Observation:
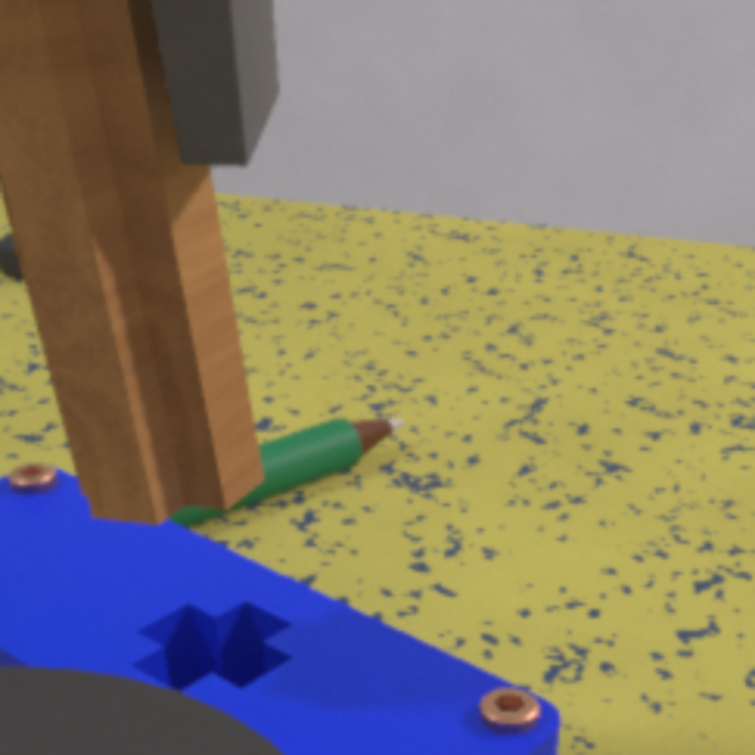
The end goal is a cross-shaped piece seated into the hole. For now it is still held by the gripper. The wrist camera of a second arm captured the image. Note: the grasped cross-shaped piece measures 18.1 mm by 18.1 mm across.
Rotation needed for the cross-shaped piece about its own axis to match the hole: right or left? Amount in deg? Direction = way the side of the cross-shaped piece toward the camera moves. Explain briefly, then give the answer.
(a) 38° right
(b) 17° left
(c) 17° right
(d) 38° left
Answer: Across its tip, its midline runs from (103, 480) to (245, 494)
Matched to the hole, that would run from (120, 471) to (229, 504)
So it's rolled about 17° right
Final answer: b

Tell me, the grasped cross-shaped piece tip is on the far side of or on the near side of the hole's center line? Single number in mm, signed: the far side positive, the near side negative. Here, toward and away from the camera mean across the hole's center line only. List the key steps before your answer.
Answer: Tip at (172, 487), hole at (213, 644)
Gap along the axis ≈ 21.8 mm
Pushed straight in, it lands at (196, 653)
Its miss has a component of 7.4 px to the near side
Scale that way ≈ 4.68 px/mm
Offset = 7.4 / 4.68 = 1.6 mm
Final answer: -1.6

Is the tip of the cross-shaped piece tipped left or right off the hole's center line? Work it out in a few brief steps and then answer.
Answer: Tip at (172, 487)
30 mm back along its center line: (106, 186)
If it were straight, that would be at (130, 191)
The difference has a component of 23.1 px left
At about 11.04 px/mm, that's 23.1 / 11.04 = 2.1 mm
Its back end leans asin(2.1 / 30) = 4° that way, so its tip points right
Final answer: Right

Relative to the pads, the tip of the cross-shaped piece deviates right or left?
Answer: Right

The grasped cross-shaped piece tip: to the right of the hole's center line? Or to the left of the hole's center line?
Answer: Left

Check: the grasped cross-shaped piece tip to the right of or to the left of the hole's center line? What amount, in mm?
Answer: Left, 2.1 mm

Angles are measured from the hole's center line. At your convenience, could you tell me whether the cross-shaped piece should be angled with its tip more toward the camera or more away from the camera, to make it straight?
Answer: Away

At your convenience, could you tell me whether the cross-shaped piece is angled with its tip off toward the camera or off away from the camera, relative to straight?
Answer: Toward

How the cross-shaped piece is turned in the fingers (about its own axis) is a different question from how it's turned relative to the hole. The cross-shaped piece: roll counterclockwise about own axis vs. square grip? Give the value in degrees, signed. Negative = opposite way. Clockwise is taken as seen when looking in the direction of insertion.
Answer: -16
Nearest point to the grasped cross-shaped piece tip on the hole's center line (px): (191, 478)
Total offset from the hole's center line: 2.7 mm
